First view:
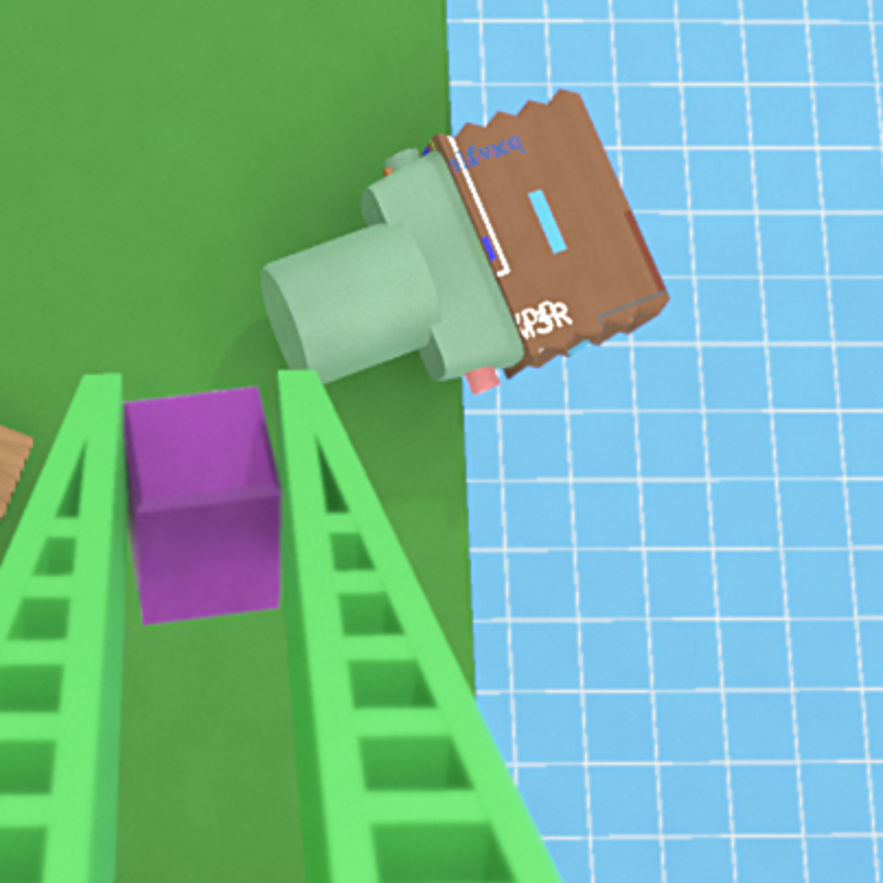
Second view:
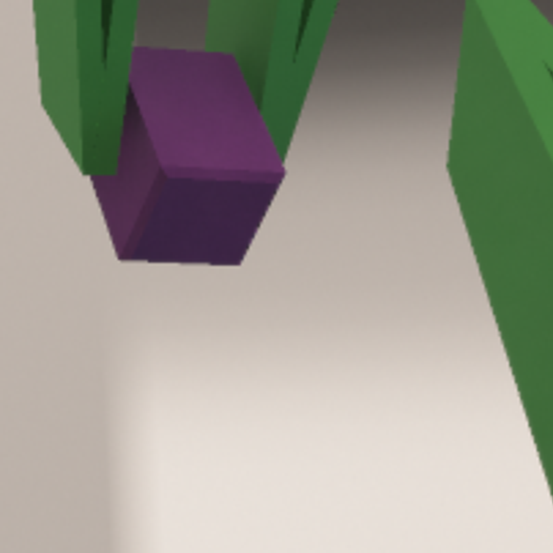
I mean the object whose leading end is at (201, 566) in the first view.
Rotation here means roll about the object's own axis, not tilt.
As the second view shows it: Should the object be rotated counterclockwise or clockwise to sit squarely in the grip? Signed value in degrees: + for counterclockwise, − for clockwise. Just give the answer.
+8

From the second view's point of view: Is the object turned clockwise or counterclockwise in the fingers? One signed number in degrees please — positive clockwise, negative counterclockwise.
+8

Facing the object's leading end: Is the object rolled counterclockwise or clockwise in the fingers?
clockwise
